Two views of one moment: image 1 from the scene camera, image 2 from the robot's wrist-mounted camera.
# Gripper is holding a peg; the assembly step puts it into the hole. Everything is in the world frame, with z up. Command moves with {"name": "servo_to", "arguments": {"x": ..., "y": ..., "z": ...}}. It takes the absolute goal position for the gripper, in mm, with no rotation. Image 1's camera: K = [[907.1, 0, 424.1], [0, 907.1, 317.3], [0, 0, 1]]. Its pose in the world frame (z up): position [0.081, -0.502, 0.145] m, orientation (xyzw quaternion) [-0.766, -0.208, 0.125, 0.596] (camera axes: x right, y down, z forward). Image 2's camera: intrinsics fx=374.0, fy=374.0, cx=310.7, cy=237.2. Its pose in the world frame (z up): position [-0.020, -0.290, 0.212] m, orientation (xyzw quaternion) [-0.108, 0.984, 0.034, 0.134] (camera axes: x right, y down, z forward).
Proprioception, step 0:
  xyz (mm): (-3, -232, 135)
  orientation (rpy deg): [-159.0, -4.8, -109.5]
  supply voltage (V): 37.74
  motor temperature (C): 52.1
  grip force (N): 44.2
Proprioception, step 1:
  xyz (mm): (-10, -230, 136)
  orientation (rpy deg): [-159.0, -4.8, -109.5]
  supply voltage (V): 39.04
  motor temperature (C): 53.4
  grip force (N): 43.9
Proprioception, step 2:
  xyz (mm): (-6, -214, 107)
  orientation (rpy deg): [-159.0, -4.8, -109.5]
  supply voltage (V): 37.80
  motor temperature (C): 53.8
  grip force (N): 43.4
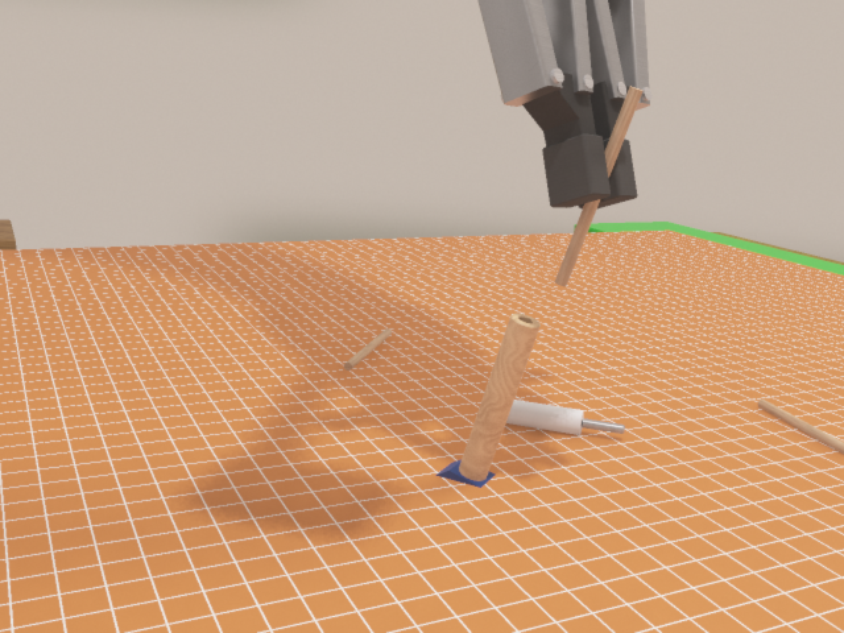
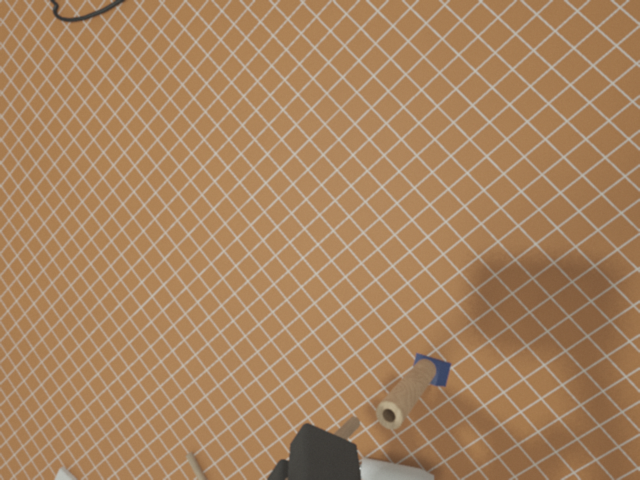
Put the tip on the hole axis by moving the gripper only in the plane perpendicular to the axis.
{"name": "servo_to", "arguments": {"x": -13, "y": -213, "z": 109}}
